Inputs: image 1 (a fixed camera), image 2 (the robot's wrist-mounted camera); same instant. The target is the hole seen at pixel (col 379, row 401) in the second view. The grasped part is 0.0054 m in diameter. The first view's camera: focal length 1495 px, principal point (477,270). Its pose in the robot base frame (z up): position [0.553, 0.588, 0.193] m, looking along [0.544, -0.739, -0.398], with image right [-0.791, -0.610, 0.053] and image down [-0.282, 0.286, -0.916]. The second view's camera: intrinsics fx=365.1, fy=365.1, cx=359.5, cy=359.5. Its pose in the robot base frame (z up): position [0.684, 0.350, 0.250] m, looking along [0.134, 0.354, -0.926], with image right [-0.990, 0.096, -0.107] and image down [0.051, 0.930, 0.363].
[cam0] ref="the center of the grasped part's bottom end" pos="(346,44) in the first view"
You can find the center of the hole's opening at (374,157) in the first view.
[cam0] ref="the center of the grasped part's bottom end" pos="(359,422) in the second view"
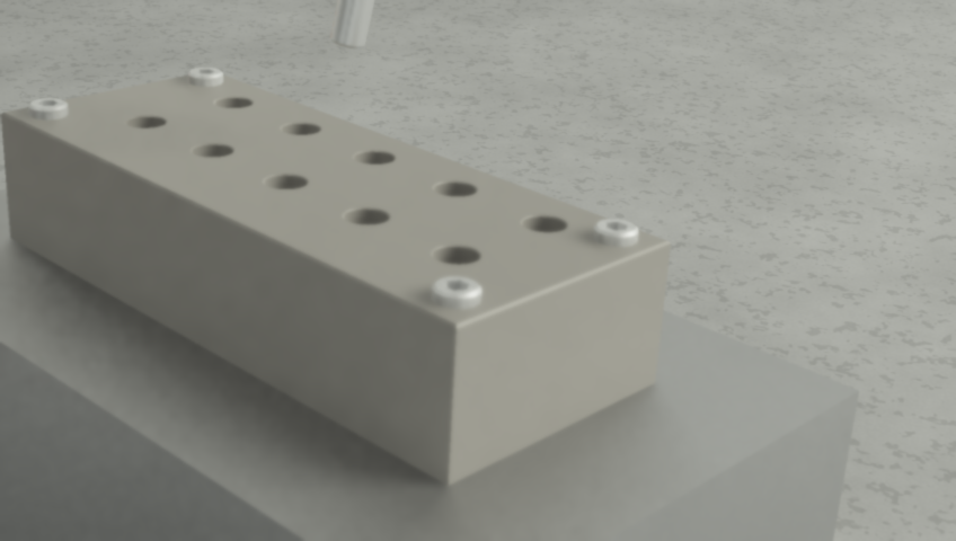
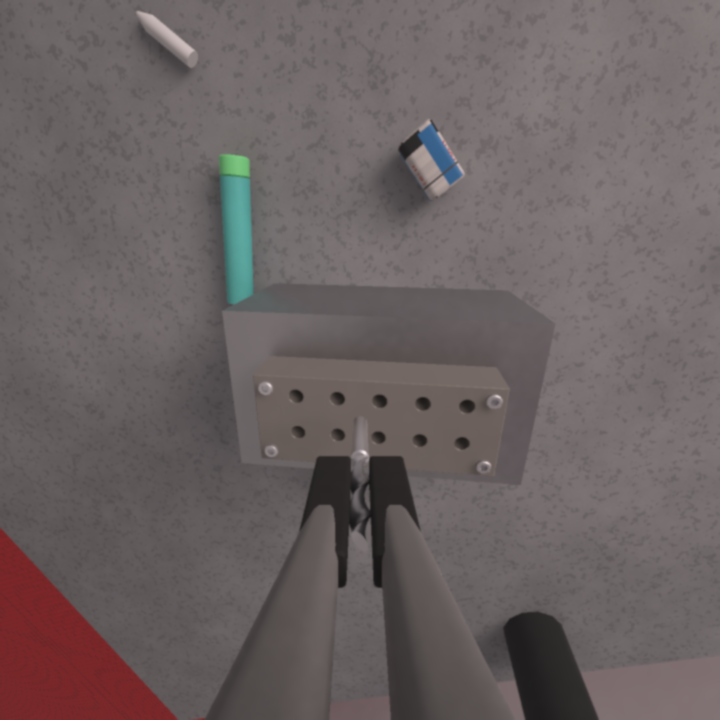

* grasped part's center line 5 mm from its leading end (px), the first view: (353,12)
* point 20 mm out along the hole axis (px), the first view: (377,31)
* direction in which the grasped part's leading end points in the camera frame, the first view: [-0.23, 0.91, 0.35]
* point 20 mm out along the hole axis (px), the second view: (376,427)
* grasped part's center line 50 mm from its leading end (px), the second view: (359,502)
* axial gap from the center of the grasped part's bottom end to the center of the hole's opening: 16.7 mm
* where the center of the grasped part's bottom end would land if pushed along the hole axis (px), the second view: (364,401)
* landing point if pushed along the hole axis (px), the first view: (344,147)
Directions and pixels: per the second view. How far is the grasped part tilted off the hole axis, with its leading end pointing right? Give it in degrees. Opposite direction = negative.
-4.8
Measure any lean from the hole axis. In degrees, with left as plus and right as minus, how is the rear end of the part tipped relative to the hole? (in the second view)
-4.8°
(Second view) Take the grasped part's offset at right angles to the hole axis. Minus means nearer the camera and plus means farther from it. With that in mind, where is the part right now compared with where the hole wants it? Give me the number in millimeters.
+1.2 mm
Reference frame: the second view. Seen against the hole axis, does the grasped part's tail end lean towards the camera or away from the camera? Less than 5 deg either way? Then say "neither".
towards
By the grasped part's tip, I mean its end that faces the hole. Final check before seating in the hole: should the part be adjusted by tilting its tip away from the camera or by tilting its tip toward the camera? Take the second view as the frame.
It should be adjusted by tilting its tip 9.6° toward the camera.
